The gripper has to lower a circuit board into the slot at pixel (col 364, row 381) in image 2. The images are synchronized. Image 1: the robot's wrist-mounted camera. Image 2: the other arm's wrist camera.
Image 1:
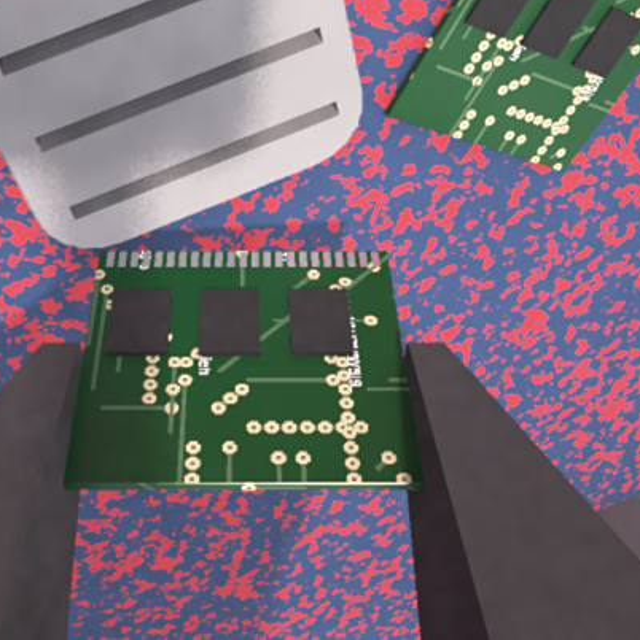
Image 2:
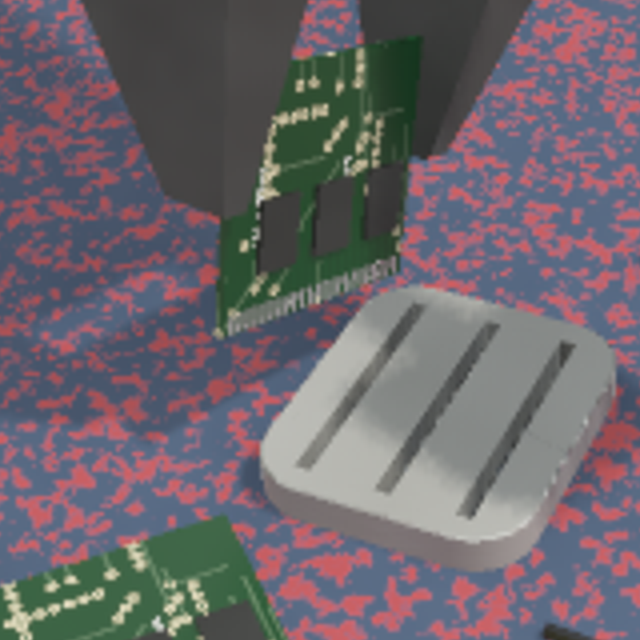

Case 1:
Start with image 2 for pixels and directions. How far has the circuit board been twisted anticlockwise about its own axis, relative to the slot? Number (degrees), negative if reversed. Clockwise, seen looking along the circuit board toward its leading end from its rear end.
-14
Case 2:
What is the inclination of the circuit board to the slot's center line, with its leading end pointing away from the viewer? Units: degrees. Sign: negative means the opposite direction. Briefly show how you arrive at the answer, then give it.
If it were straight, the circuit board would be seen about 52° from end-on
It's seen about 67° from end-on
Its rear end leans 67 - 52 = 15° away from the viewer, so its leading end points toward the viewer
Answer: -15
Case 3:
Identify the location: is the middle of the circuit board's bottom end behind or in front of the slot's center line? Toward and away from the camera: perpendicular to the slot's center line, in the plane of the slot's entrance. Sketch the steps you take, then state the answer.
Image 2: leading end at [312, 303], slot at [364, 381]
Image 1: leading end at [243, 253], slot at [206, 160]
Let g be the gap along the axis, d the offset away from image 2's camera, and s the offset to the right in image 2
s ≈ -8.1 mm
In image 2 it looks 14.8 mm out along the axis: 0.76 g + 0.65 d + 0.01 s = 14.8
In image 1 it looks -1.1 mm across the axis (right is positive): -0.9 d - 0.43 s = -1.1
Solving: g = 15.2 mm, d = 5.1 mm
Answer: Behind
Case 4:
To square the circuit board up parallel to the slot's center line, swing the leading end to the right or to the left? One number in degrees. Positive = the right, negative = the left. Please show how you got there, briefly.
Leading end at [312, 303]
30 mm back along its center line: [324, 140]
If it were straight, that would be at [296, 160]
The difference has a component of 29.2 px to the right
At about 5.94 px/mm, that's 29.2 / 5.94 = 4.9 mm
Its rear end leans asin(4.9 / 30) = 9° that way, so its leading end points to the left
Answer: 9
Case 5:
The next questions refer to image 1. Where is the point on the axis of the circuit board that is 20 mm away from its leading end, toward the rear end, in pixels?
[243, 344]
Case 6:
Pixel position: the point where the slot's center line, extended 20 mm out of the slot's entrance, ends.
[239, 230]
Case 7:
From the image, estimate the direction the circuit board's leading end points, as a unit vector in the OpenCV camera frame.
[0.00, -0.67, 0.75]
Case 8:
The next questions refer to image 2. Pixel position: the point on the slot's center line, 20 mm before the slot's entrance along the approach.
[357, 296]
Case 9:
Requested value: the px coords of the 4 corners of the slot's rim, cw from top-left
[413, 302], [427, 306], [310, 470], [294, 465]
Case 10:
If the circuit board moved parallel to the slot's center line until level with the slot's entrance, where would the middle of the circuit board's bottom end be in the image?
[319, 368]
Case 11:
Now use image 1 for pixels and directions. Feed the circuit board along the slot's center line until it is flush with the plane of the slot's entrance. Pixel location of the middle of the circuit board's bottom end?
[218, 200]
